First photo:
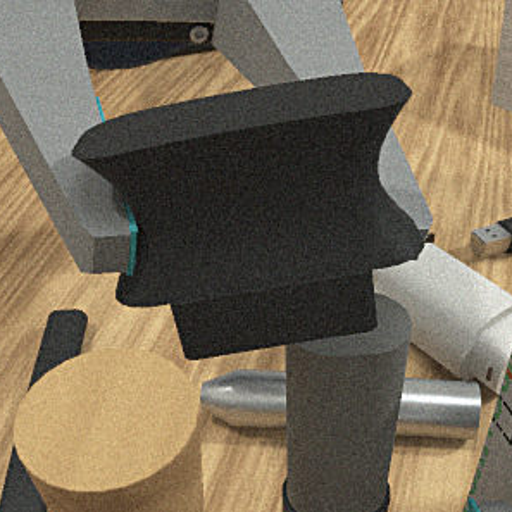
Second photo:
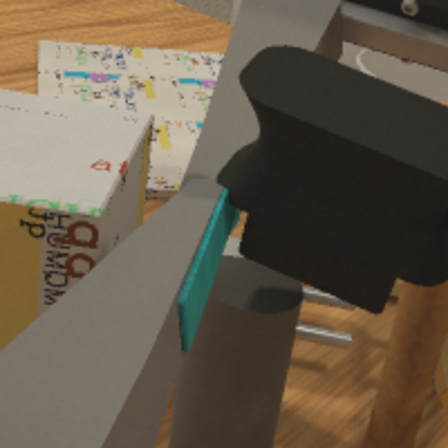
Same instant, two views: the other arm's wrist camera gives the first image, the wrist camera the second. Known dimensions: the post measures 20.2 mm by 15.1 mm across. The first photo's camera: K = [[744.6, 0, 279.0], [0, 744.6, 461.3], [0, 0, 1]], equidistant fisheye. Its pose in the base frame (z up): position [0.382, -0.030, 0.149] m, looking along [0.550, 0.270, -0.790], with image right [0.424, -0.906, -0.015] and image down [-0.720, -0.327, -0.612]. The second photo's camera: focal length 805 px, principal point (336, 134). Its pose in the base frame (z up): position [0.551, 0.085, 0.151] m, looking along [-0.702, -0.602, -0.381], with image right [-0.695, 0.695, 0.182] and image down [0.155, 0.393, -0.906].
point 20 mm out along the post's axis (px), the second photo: (264, 183)
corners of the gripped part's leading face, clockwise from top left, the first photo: (190, 288), (356, 260), (379, 331), (184, 363)

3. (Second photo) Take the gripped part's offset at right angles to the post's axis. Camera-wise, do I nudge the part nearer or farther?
nearer

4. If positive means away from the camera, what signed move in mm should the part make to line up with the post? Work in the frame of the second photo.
-2.6 mm
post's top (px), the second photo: (248, 283)

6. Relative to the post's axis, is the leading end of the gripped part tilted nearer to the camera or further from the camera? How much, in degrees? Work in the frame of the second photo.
further, 12°

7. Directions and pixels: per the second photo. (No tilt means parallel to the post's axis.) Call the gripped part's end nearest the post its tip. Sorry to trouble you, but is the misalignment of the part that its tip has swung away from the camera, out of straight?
Yes
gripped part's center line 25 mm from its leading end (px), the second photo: (365, 135)
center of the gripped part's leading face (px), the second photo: (327, 247)
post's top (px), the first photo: (348, 322)

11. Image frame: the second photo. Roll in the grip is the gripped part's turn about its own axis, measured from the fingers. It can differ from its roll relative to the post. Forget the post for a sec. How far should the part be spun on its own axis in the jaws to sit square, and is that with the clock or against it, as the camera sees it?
17 degrees against the clock
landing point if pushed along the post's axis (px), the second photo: (318, 287)
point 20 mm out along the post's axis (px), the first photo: (355, 216)
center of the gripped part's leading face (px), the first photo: (277, 307)
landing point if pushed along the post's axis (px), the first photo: (278, 349)

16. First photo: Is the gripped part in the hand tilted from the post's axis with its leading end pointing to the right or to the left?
right

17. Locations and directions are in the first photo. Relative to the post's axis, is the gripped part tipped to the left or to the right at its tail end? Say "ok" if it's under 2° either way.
left
